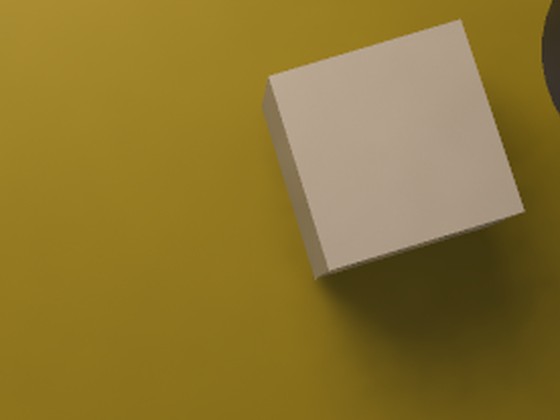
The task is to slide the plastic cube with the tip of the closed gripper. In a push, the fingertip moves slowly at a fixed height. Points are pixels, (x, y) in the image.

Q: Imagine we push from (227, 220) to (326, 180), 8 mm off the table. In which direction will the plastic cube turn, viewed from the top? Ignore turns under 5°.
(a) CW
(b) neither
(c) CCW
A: b
